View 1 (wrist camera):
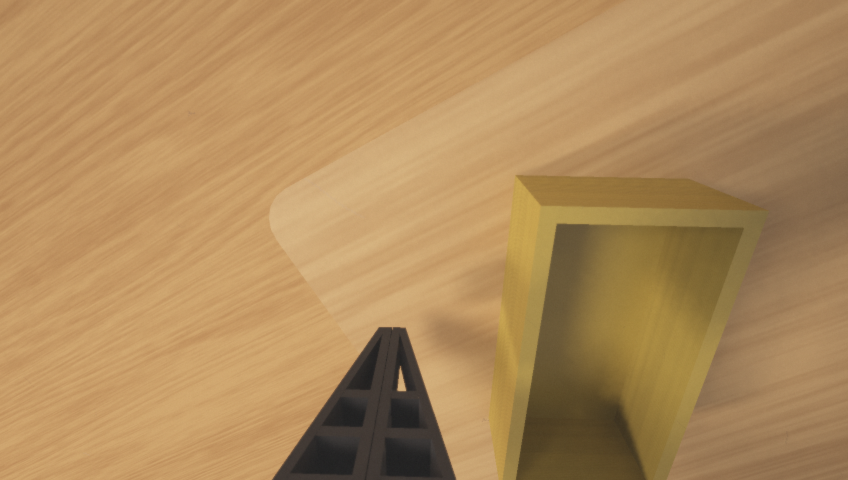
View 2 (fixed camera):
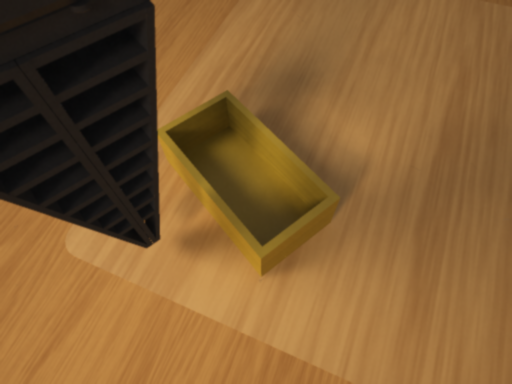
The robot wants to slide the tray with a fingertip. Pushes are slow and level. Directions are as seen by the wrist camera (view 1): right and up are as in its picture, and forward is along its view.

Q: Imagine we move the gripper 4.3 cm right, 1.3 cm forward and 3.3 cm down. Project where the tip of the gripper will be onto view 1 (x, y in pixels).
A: [528, 434]

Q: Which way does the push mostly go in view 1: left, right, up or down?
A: right

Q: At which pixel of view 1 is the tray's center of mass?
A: [586, 335]

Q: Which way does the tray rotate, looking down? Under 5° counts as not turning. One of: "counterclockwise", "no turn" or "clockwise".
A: counterclockwise

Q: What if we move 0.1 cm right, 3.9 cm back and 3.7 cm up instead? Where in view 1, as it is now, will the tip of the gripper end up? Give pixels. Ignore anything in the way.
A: [382, 201]

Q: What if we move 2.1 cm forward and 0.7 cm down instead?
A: [397, 346]

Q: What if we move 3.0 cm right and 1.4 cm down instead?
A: [496, 390]

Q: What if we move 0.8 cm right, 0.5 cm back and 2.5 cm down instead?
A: [419, 435]
